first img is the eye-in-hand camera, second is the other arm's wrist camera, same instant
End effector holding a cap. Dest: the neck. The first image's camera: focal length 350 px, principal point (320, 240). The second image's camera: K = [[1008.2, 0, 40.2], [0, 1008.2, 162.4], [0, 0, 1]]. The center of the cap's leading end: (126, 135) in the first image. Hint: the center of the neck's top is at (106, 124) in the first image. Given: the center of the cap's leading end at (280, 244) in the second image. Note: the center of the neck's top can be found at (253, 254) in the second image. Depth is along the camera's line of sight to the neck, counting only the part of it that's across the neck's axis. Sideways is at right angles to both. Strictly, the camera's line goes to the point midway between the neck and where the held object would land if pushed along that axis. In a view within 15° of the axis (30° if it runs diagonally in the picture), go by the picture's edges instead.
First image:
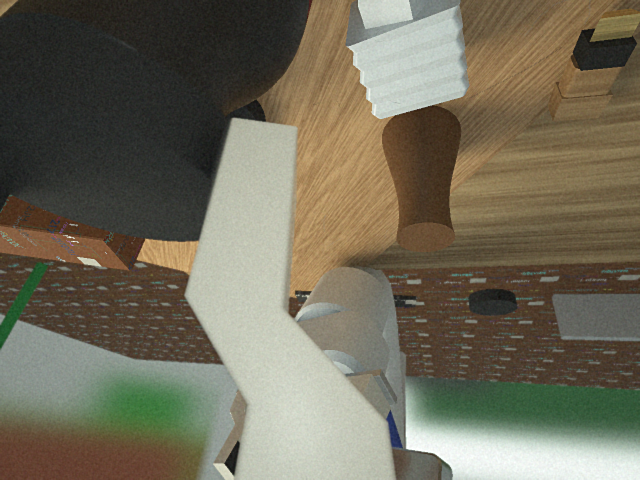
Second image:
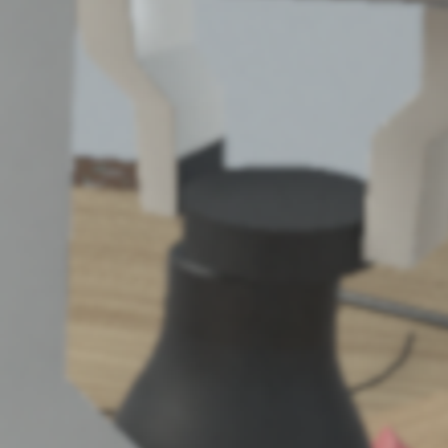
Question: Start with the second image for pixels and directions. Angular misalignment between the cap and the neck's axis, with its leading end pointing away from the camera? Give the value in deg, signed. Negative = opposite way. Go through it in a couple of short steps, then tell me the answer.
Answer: If it were straight, the cap would be seen about 76° from end-on
It's seen about 68° from end-on
Its rear end leans 76 - 68 = 8° closer to the camera, so its leading end points farther from the camera
=> 8
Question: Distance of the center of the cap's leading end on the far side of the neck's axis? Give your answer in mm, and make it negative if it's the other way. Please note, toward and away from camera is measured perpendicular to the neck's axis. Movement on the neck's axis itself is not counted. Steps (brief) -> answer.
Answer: The second image: leading end at (280, 244), neck at (253, 254)
The first image: leading end at (126, 135), neck at (106, 124)
Let g be the gap along the axis, d the offset away from the second image's camera, and s the offset to the right in the second image
s ≈ 5.9 mm
In the second image it looks 2.8 mm out along the axis: 0.97 g + 0.26 d = 2.8
In the first image it looks 3.6 mm across the axis (right is positive): -0.92 d + 0.39 s = 3.6
Solving: g = 3.3 mm, d = -1.4 mm
=> -1.4
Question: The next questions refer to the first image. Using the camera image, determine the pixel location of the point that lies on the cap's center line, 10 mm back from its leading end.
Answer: (108, 180)
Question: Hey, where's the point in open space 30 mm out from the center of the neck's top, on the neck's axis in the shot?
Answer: (23, 258)
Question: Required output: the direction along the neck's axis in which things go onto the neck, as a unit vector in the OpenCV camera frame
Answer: [0.11, -0.85, 0.51]
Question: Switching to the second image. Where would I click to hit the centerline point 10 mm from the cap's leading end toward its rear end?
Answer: (281, 203)
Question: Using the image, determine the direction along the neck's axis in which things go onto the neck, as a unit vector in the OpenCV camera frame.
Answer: [-0.03, 0.98, 0.18]
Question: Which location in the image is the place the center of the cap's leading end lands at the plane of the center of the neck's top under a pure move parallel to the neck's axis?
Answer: (279, 258)
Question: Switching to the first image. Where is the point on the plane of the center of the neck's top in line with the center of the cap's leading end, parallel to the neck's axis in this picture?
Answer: (133, 123)
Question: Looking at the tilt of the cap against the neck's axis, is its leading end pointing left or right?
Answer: left
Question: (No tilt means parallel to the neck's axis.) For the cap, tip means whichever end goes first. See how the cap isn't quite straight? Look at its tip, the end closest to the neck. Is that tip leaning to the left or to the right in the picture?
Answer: Left
